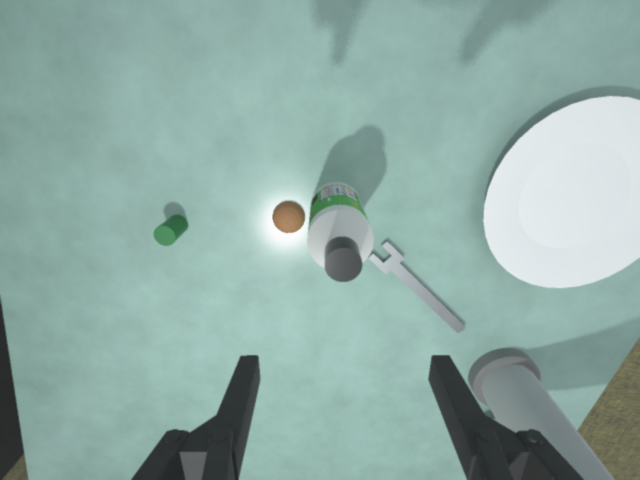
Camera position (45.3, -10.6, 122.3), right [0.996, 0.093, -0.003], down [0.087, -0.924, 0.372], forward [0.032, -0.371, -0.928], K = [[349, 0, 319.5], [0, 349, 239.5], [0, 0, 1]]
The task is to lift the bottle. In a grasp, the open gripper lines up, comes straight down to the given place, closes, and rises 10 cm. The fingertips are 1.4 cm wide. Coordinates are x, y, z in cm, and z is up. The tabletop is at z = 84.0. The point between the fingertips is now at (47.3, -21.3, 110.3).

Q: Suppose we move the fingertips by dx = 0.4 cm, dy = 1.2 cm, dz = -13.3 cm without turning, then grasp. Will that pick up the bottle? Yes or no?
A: No

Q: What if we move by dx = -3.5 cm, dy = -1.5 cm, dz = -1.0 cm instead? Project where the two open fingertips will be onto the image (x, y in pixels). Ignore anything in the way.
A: (189, 372) and (345, 372)

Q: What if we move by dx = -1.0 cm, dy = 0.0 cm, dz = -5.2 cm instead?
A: (256, 301) and (385, 301)
